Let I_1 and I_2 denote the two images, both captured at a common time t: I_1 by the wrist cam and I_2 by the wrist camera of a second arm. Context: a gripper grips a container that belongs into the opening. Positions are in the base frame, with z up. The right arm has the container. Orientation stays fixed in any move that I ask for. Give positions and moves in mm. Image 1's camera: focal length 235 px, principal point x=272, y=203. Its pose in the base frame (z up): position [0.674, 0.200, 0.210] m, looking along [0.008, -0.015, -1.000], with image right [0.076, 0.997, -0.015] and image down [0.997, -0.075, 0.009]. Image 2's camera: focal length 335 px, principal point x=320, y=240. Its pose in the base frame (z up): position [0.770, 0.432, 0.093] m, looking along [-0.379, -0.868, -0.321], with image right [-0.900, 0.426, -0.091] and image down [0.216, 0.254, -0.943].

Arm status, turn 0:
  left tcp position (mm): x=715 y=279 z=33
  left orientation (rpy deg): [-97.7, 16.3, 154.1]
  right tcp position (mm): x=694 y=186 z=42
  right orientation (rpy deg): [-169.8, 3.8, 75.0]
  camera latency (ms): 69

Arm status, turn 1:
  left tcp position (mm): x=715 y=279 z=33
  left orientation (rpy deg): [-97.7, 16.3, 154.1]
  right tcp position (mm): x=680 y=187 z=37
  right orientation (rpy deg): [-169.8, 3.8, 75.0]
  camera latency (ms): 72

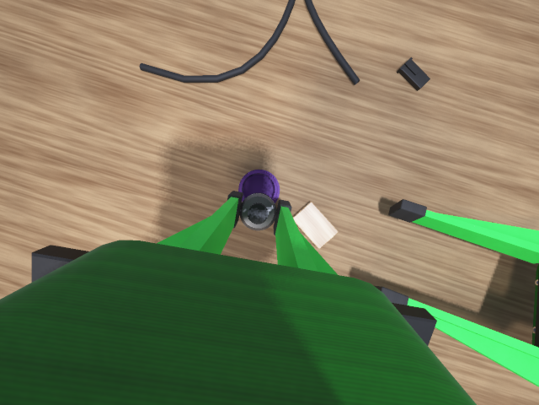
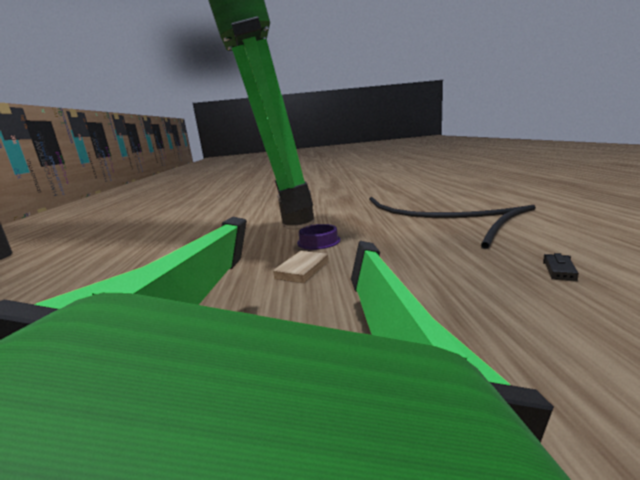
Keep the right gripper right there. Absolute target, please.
x=680 y=187 z=37
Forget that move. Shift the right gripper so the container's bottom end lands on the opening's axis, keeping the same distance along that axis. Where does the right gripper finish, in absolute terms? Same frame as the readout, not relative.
x=664 y=187 z=37
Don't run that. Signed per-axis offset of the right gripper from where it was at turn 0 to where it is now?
x=-14 y=1 z=-5
